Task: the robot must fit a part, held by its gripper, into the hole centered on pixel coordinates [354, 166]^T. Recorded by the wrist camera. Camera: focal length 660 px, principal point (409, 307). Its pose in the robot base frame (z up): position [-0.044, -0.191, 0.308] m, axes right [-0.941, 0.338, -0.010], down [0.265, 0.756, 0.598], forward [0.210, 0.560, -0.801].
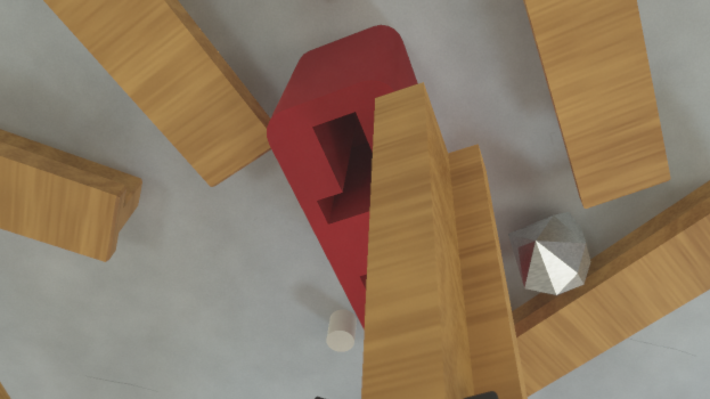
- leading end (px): (417, 138)
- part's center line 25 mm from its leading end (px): (419, 178)
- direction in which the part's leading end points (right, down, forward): [-0.01, -0.70, 0.72]
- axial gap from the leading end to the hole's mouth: 12 mm
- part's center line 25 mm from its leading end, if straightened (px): (417, 169)
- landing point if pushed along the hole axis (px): (417, 125)

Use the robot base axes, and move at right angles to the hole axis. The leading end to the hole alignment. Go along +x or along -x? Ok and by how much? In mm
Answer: 28 mm +x

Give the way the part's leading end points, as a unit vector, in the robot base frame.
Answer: [-0.02, -0.13, -0.99]

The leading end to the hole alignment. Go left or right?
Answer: left

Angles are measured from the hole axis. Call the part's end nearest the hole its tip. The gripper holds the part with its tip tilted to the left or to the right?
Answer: The tip is tilted to the left.

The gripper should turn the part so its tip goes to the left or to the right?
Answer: So the tip goes to the right.

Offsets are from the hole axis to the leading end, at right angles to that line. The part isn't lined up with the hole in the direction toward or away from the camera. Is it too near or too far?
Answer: Too near

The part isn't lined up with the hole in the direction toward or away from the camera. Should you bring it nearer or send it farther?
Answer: Farther

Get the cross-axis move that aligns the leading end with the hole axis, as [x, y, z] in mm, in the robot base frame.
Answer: [27.9, 7.1, 0.0]

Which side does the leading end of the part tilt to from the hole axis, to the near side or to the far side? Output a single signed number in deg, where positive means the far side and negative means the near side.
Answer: -7

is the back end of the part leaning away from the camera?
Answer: yes
